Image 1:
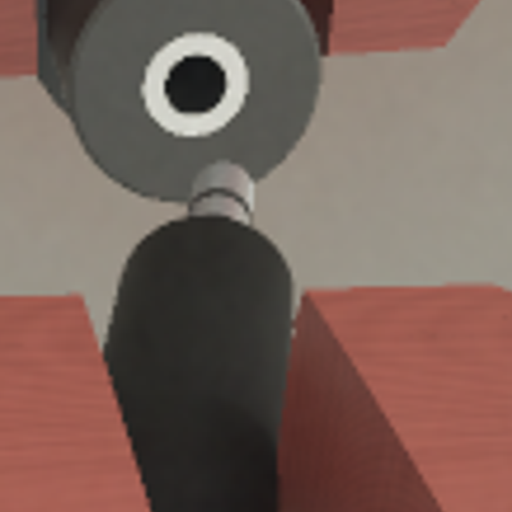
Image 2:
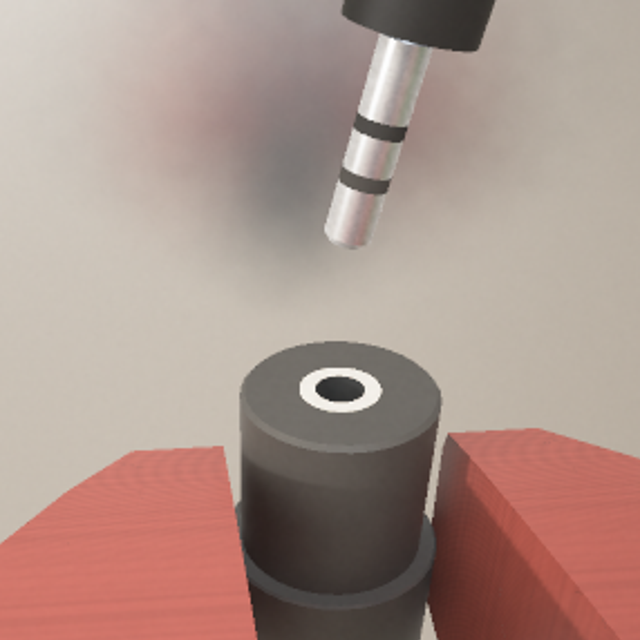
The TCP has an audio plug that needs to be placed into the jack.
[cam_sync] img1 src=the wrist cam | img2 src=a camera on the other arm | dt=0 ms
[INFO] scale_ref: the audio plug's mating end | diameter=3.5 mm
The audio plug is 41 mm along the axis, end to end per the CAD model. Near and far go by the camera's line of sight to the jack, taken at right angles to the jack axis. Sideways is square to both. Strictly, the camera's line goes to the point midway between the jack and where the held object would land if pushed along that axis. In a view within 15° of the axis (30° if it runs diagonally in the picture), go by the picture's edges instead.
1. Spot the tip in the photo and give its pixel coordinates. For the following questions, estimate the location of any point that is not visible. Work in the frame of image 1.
(223, 187)
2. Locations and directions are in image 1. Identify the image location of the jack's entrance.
(195, 85)
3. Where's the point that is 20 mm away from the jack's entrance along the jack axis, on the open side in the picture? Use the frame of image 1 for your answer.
(255, 207)
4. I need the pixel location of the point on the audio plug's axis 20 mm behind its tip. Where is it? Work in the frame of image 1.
(197, 350)
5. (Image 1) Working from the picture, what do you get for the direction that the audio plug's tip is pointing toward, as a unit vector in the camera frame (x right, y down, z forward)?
[0.17, -0.54, 0.82]
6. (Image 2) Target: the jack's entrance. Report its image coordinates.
(340, 389)
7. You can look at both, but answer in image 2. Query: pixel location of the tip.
(345, 242)
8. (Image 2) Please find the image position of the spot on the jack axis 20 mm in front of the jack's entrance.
(359, 122)
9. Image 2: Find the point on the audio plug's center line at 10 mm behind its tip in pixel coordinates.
(389, 96)
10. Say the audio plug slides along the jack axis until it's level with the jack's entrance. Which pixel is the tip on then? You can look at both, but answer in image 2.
(336, 373)
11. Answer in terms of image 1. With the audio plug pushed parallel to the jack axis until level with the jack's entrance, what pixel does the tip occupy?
(193, 122)
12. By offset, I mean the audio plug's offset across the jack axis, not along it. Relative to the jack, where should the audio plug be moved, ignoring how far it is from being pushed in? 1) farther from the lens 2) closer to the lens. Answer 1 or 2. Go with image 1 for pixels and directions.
2
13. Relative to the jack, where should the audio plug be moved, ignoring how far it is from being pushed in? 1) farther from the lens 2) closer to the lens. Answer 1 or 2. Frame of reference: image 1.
2
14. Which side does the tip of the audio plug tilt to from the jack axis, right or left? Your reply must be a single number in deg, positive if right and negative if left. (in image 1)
13
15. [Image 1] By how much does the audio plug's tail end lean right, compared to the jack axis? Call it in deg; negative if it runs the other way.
-13
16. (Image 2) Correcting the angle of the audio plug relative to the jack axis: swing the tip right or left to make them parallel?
right
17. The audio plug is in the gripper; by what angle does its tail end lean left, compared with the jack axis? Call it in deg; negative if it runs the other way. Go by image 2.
-13
